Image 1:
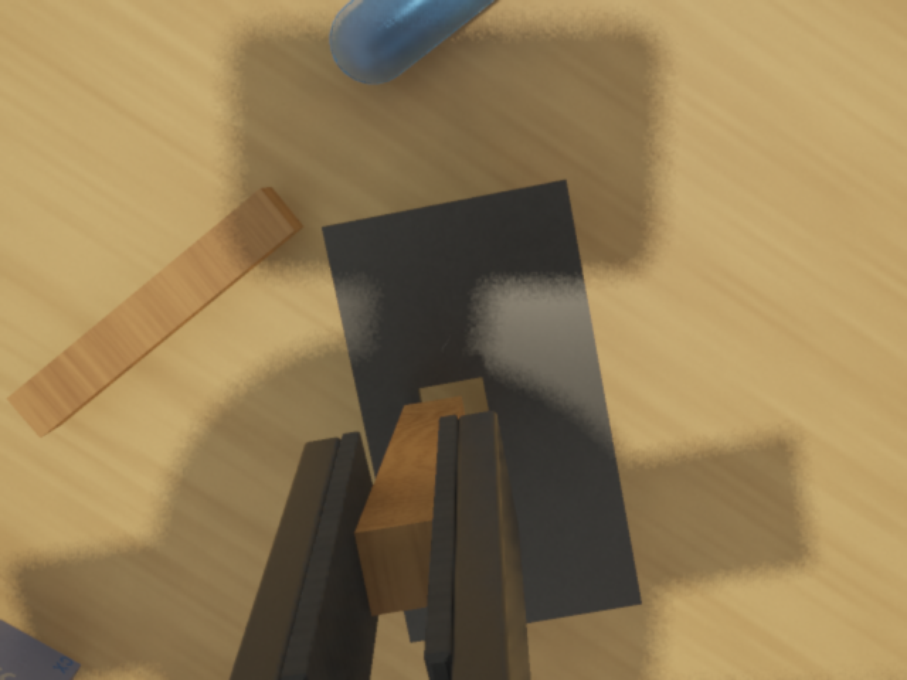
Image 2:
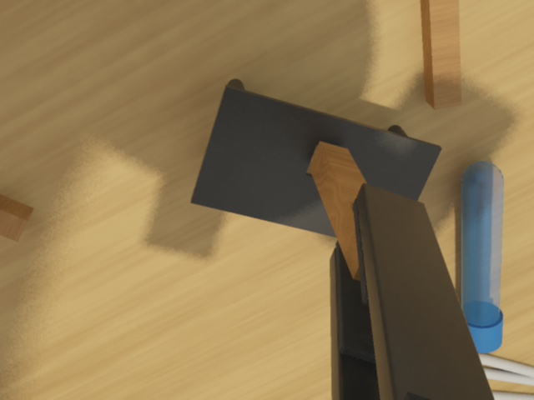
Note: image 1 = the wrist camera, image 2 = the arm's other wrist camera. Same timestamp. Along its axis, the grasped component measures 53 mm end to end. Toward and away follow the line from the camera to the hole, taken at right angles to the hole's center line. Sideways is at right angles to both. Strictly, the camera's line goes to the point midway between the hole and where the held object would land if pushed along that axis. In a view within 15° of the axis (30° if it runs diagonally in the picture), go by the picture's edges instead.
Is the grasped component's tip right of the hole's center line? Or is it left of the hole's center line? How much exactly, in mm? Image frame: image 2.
right, 1.1 mm
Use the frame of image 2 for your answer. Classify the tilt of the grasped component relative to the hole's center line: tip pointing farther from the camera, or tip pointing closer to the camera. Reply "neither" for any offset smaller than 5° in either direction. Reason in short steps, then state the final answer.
Tip at (328, 158)
20 mm back along its center line: (343, 191)
If it were straight, that would be at (343, 190)
The difference has a component of 0.6 px farther from the camera
At about 3.58 px/mm, that's 0.6 / 3.58 = 0.2 mm
Its back end leans asin(0.2 / 20) = 1° that way, so its tip points closer to the camera
Answer: neither
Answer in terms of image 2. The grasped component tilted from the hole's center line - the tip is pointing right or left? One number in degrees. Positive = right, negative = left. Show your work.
Tip at (328, 158)
20 mm back along its center line: (343, 191)
If it were straight, that would be at (343, 190)
The difference has a component of 0.1 px right
At about 4.12 px/mm, that's 0.1 / 4.12 = 0.0 mm
Its back end leans asin(0.0 / 20) = 0° that way
Answer: 0
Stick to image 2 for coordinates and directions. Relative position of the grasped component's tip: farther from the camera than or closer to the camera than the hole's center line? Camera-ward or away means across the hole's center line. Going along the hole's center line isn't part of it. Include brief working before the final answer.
Image 2: tip at (328, 158), hole at (326, 164)
Image 1: tip at (438, 428), hole at (456, 414)
Let g be the gap along the axis, d the offset away from image 2's camera, and s the offset to the right in image 2
s ≈ 1.1 mm
In image 2 it looks -1.3 mm out along the axis: 0.44 g + 0.9 d - 0.01 s = -1.3
In image 1 it looks 2.4 mm out along the axis: 0.24 g - 0.88 d - 0.42 s = 2.4
Solving: g = 2.4 mm, d = -2.6 mm
Answer: closer
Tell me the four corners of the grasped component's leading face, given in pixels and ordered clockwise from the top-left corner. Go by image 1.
(404, 405), (461, 395), (472, 451), (415, 461)
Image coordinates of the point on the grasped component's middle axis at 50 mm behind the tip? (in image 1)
(409, 554)
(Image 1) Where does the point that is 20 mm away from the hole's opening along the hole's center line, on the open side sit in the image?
(449, 452)
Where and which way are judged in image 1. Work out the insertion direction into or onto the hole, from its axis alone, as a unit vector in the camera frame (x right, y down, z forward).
[0.04, -0.16, 0.99]
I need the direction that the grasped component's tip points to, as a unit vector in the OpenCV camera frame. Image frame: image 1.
[0.03, -0.15, 0.99]
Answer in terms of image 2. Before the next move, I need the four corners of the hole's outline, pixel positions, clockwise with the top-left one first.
(316, 145), (348, 153), (336, 183), (305, 175)
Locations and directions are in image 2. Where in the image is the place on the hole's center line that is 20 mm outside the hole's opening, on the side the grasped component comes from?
(341, 196)
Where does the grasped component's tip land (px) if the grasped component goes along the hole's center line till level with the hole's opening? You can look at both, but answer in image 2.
(326, 155)
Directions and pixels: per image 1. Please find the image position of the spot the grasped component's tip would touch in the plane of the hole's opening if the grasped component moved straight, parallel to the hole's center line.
(439, 424)
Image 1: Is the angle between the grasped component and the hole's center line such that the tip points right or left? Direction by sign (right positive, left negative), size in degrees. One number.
0
